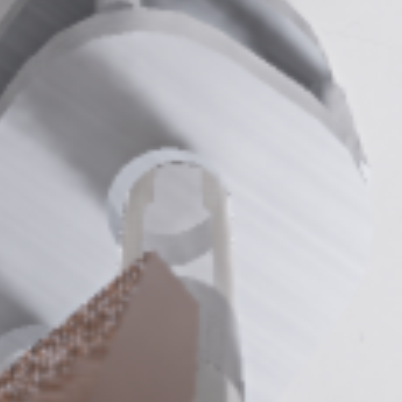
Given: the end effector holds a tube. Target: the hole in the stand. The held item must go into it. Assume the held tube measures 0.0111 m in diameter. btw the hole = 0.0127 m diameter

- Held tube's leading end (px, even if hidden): (177, 212)
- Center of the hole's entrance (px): (168, 208)
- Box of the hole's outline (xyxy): [106, 148, 229, 266]
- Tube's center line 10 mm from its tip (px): (176, 243)
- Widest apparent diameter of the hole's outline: 124 px
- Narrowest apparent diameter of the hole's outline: 117 px
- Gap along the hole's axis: 0.7 mm
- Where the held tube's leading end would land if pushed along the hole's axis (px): (177, 209)
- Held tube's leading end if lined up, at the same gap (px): (168, 210)
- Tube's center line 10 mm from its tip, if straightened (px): (180, 254)
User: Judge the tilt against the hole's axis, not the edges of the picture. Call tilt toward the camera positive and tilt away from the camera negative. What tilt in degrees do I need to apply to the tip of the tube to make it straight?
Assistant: +6°
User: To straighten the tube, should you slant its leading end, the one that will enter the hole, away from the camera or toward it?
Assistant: toward
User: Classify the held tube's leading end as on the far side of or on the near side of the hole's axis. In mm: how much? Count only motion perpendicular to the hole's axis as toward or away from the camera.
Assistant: Far side, 0.2 mm
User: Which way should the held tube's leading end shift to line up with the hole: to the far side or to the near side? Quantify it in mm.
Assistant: Near side, 0.2 mm
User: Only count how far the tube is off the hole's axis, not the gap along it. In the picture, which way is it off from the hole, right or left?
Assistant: right
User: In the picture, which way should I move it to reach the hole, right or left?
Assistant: left
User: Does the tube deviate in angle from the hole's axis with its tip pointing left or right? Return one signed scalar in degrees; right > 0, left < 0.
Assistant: 2
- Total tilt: 7°
